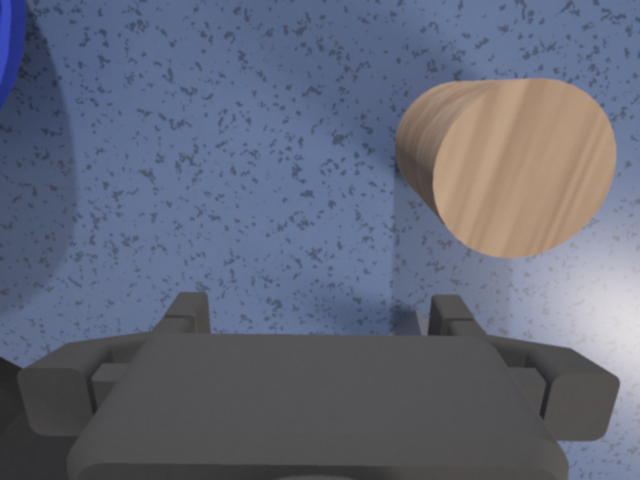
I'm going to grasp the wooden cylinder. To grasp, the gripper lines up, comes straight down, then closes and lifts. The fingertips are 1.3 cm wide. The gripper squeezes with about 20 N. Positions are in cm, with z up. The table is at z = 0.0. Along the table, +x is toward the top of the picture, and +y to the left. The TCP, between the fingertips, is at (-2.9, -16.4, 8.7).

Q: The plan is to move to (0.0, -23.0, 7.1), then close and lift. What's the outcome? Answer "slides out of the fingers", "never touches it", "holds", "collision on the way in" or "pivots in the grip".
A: holds

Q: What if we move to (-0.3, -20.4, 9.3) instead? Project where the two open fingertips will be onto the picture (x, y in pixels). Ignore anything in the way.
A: (335, 243) and (579, 246)

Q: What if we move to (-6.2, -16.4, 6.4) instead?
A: (231, 356) and (408, 358)
